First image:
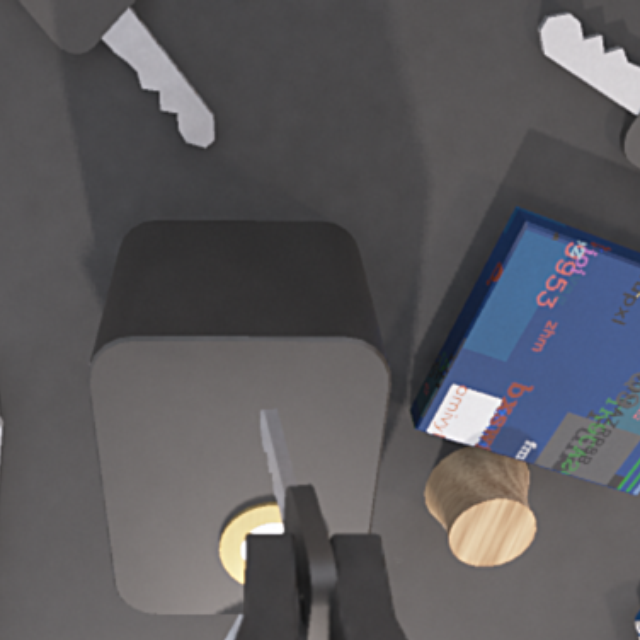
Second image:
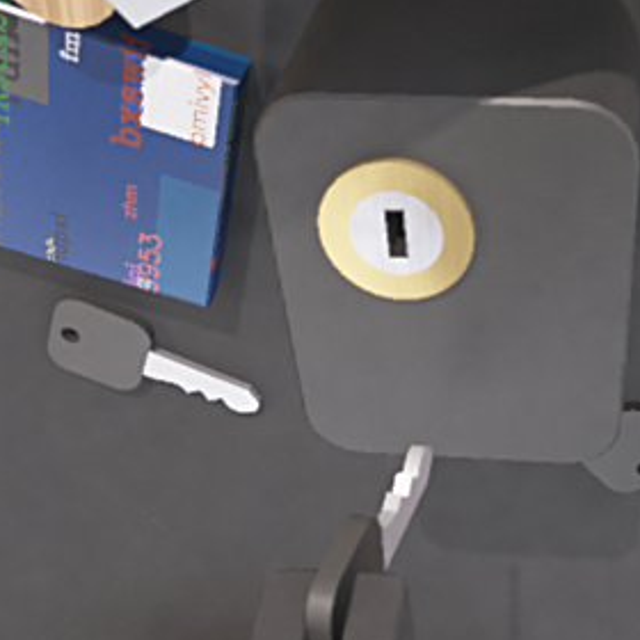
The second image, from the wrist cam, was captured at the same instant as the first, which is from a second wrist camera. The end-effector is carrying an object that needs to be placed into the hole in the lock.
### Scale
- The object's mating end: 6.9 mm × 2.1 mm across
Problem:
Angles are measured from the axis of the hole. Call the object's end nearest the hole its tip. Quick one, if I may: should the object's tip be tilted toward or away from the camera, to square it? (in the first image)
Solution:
Away
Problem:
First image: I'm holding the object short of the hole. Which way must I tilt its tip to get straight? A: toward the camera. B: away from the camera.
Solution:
B
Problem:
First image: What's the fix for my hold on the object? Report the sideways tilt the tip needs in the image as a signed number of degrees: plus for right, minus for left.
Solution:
7.2°
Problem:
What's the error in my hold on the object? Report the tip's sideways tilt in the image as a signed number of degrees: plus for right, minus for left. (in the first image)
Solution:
-7.2°
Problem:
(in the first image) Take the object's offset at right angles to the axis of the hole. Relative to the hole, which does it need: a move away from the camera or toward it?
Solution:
away
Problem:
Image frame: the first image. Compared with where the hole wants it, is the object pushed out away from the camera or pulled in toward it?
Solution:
Pulled in
